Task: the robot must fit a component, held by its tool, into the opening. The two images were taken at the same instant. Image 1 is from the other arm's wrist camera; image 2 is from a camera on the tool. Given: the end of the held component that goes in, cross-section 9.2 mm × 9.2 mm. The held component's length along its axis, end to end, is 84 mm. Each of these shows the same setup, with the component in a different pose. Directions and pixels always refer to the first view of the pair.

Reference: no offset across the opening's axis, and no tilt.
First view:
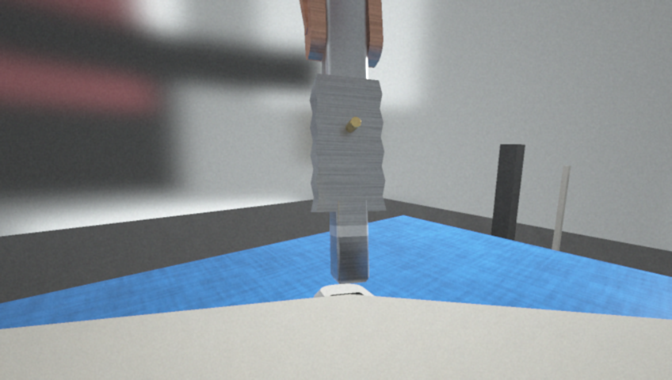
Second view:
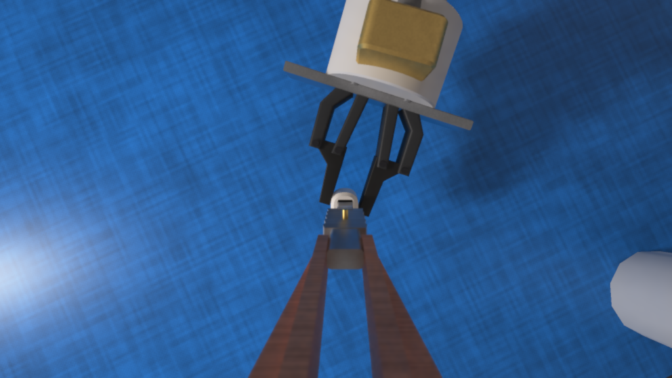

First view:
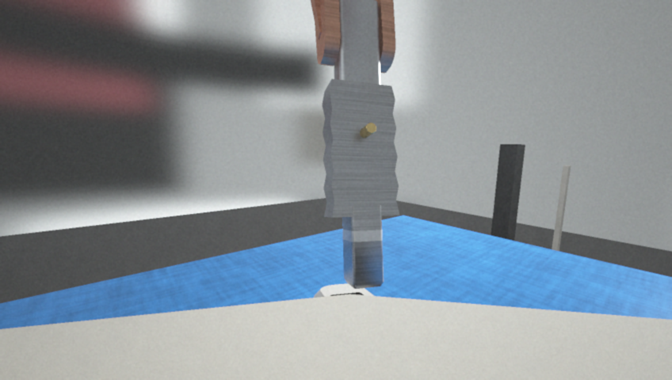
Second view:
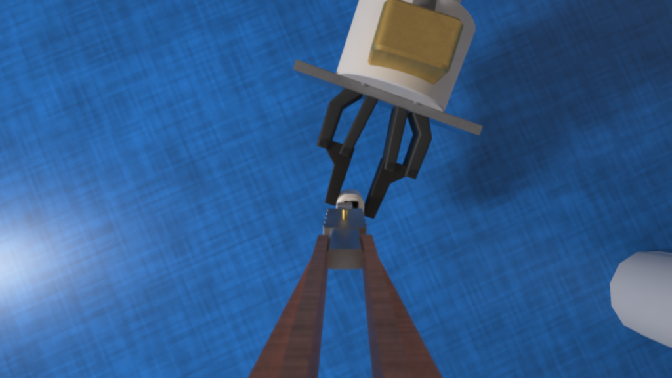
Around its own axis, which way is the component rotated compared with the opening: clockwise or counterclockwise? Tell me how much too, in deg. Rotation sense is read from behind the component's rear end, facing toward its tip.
counterclockwise, 2°
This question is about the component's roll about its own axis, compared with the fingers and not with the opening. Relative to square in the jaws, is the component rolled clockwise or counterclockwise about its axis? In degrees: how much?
0°
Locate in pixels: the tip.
[363, 284]
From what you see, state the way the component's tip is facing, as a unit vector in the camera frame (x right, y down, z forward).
[0.02, 1.00, -0.07]

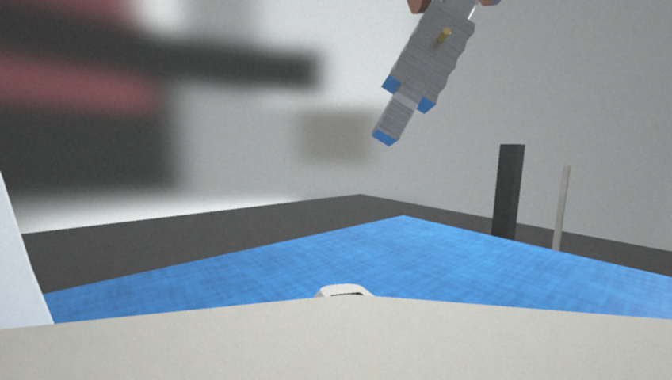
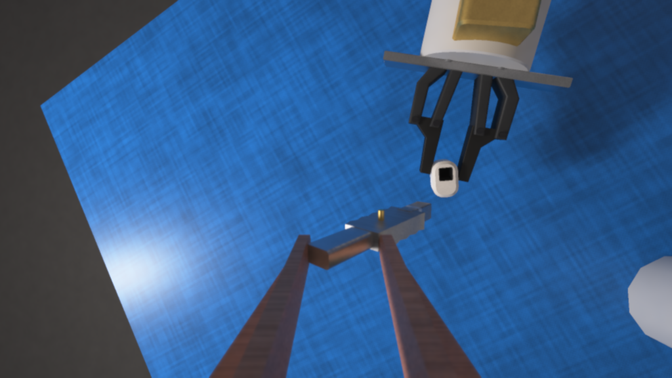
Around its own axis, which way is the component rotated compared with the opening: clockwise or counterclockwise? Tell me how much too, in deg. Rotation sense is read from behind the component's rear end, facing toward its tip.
clockwise, 6°
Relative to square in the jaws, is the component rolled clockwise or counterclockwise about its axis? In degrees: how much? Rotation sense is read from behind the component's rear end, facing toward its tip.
counterclockwise, 1°
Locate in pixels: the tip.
[383, 138]
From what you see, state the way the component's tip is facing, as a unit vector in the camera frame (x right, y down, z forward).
[-0.49, 0.86, -0.18]

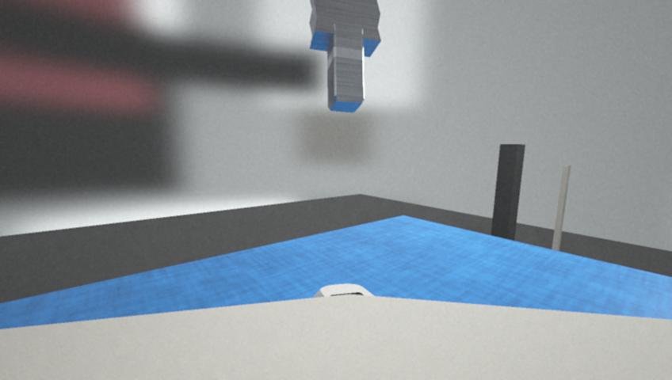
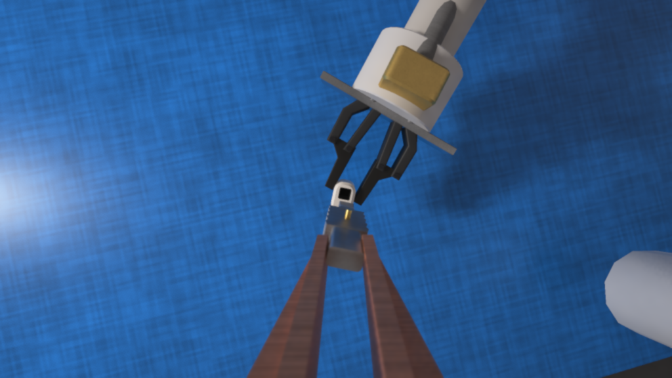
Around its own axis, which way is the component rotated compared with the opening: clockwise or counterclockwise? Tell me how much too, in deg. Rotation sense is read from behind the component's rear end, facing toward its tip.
0°
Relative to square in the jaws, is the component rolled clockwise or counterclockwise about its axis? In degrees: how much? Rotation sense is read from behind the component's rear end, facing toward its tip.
clockwise, 12°
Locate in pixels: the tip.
[345, 107]
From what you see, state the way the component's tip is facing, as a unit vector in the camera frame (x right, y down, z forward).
[0.01, 1.00, -0.08]

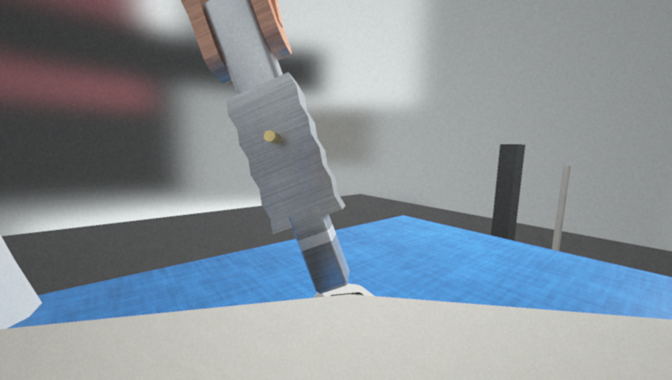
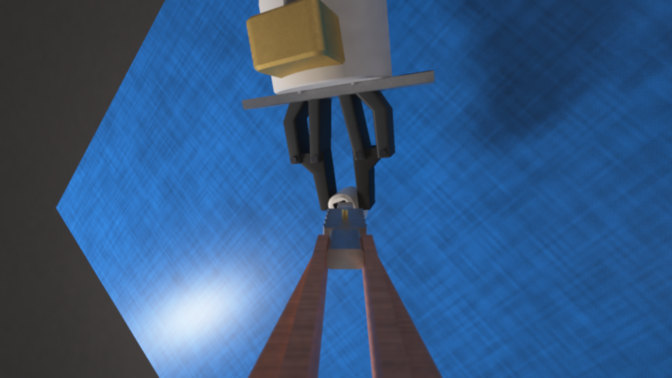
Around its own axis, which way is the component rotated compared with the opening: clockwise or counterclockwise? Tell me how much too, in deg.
clockwise, 23°
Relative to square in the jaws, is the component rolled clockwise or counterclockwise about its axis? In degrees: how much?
0°
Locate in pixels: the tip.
[334, 284]
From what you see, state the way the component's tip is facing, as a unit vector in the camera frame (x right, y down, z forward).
[0.35, 0.94, 0.00]
